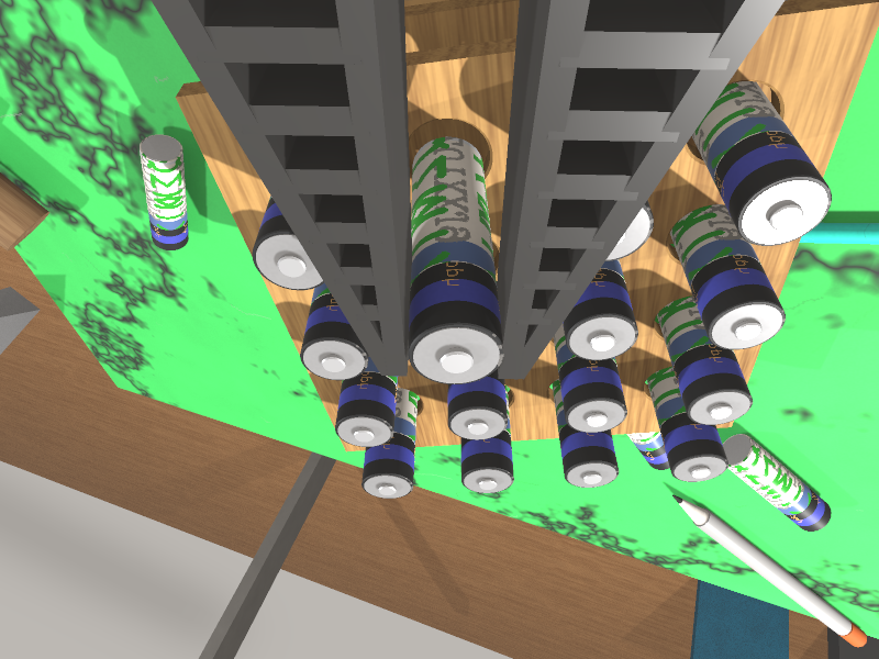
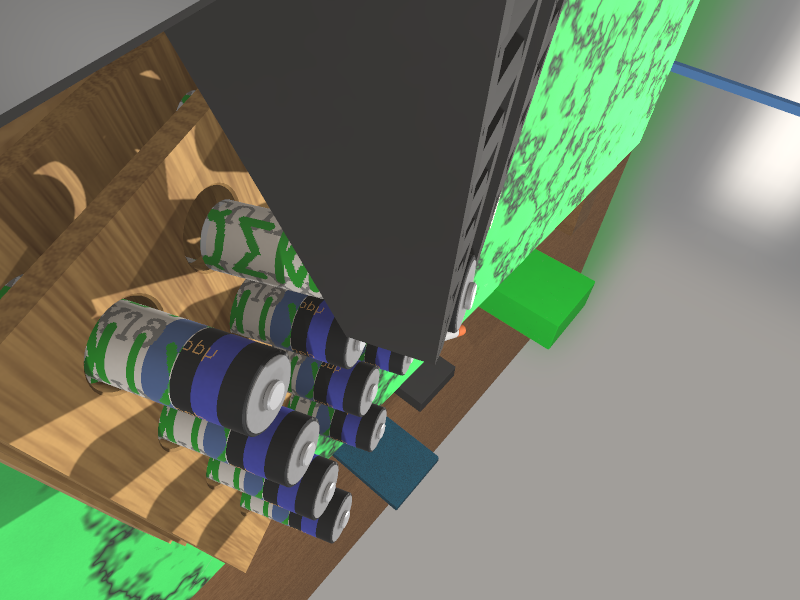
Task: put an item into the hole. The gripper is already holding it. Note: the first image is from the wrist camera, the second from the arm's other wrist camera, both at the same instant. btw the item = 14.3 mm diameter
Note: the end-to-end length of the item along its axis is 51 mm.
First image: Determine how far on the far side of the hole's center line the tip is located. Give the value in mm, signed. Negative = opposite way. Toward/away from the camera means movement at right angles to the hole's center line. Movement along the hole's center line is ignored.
1

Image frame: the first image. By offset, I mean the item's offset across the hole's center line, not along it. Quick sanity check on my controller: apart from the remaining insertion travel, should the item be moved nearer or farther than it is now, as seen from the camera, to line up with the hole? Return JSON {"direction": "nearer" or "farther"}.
{"direction": "nearer"}

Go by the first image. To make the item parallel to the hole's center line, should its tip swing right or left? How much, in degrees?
Right, 2°
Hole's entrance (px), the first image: (447, 159)
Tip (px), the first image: (447, 167)
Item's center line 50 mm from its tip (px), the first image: (456, 357)
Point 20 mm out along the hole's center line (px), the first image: (447, 220)
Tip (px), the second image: (221, 235)
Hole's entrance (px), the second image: (214, 229)
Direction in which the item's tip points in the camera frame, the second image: [-0.95, -0.24, 0.22]
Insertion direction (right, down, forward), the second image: [-0.93, -0.26, 0.24]
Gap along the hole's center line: 1 mm
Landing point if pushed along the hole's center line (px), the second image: (215, 233)
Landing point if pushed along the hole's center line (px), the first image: (447, 164)

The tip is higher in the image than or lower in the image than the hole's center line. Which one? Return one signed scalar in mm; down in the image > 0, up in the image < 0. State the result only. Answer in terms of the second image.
1

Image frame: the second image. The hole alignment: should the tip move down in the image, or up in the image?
Up
